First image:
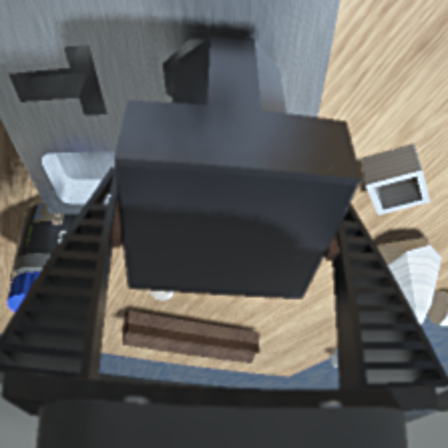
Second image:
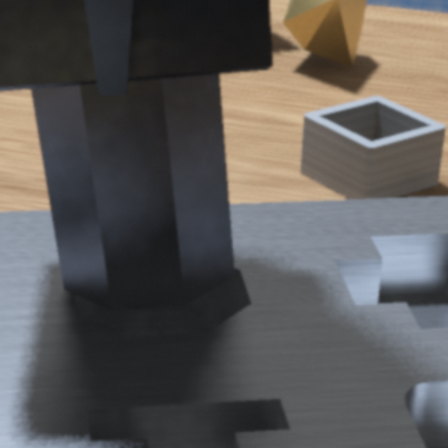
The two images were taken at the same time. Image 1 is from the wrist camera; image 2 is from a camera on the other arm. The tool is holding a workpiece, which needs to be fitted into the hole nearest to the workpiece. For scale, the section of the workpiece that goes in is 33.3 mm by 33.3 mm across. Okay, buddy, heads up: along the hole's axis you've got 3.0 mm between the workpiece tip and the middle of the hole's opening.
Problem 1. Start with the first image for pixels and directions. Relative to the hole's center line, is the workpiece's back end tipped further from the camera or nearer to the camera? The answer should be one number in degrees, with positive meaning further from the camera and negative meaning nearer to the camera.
-6

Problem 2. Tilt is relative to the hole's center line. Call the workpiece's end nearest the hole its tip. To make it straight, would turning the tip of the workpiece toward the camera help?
Yes

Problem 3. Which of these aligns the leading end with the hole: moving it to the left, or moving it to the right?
Left

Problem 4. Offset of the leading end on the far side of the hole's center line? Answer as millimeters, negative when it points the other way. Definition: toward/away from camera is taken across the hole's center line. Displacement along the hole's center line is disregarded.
-2
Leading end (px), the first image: [227, 80]
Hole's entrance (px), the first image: [213, 78]
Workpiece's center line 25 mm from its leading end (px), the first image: [227, 128]
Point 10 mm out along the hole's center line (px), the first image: [212, 97]
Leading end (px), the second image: [150, 266]
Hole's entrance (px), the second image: [160, 290]
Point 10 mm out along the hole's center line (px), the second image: [160, 244]
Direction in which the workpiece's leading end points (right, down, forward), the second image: [0.07, 0.83, 0.56]
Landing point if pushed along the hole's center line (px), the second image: [150, 279]
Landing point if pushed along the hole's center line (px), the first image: [227, 74]
